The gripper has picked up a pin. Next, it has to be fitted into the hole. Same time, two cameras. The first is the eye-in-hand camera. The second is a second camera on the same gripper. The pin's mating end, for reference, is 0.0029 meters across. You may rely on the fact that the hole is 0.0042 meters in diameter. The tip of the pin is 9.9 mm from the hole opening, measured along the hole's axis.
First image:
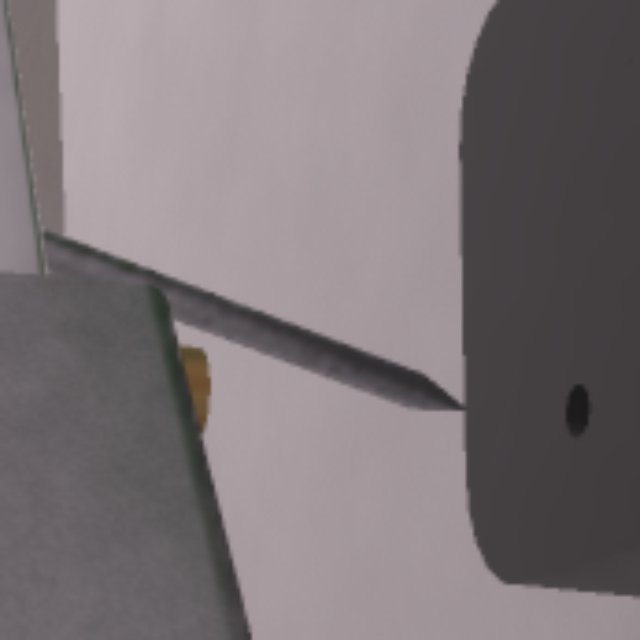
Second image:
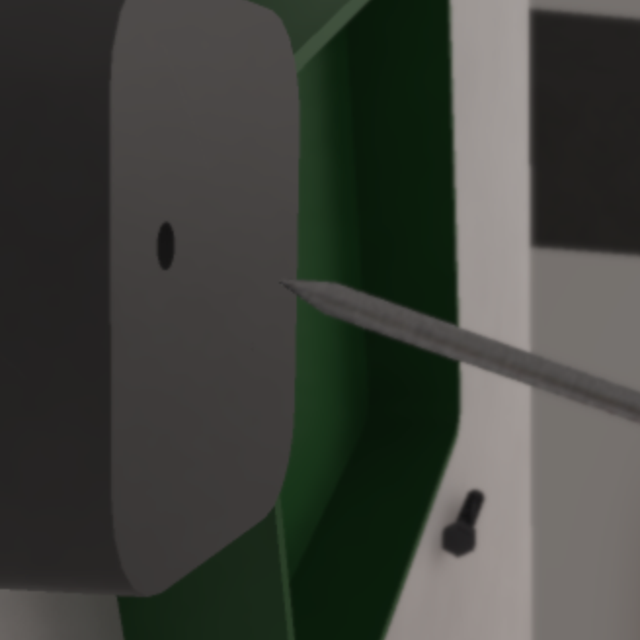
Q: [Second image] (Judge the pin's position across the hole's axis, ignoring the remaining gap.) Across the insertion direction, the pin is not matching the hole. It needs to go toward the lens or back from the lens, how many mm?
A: Back from the lens, 1 mm.
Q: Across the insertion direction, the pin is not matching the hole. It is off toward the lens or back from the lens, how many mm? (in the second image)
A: Toward the lens, 1 mm.
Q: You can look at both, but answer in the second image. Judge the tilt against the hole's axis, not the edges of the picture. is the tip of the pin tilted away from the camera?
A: no
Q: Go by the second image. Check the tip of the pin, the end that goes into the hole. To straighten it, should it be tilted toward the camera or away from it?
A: Away from it
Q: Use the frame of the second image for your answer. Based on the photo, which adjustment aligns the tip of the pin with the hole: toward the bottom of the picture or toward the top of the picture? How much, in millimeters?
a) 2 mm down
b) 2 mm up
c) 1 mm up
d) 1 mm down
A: b
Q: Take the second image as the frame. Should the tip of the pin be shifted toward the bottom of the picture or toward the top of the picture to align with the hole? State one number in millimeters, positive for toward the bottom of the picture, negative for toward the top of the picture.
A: -2
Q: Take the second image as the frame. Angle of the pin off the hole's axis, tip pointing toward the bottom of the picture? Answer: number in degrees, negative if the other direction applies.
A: -16
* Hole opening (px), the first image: (577, 410)
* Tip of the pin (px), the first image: (462, 408)
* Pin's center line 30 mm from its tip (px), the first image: (123, 279)
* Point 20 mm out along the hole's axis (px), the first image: (323, 384)
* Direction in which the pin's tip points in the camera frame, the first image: [0.90, 0.35, 0.27]
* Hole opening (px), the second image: (166, 246)
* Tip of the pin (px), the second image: (279, 280)
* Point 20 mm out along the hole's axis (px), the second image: (402, 264)
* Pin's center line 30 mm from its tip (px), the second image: (608, 396)
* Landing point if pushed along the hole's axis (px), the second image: (160, 271)
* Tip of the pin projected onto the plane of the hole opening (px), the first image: (590, 422)
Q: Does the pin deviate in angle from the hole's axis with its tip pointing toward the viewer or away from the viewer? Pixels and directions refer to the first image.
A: Away
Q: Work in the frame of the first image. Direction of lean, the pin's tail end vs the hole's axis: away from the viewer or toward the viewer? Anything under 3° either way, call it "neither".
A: Toward
